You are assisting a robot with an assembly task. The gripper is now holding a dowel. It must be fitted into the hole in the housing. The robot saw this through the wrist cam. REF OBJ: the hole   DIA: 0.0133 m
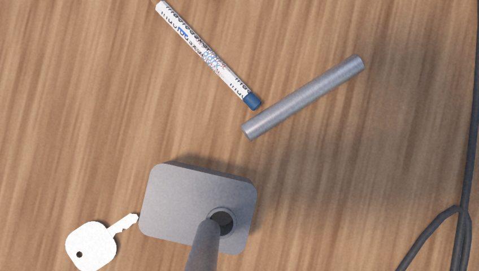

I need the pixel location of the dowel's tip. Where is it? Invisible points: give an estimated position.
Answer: (208, 230)
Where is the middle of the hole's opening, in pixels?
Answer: (220, 223)
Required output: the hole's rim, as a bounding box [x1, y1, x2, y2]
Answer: [208, 211, 233, 235]
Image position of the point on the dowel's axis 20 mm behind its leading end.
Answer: (206, 243)
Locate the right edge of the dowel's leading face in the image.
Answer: (218, 230)
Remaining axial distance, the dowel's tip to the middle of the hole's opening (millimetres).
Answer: Unclear from nearly end-on: probably 0 to 16 mm. A look from the side would settle it.
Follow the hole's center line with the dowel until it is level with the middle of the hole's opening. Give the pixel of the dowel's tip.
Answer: (209, 228)
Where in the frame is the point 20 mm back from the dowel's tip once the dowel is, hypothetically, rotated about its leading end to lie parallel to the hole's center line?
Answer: (205, 241)
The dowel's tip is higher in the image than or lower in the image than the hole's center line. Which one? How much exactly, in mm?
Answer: 3 mm lower
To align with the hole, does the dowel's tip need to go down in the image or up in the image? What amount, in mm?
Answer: 3 mm up
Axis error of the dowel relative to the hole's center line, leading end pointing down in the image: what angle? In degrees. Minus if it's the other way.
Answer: -3
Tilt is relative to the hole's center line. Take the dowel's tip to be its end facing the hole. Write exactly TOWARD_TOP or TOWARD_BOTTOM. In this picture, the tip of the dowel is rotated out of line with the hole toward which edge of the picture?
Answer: TOWARD_TOP
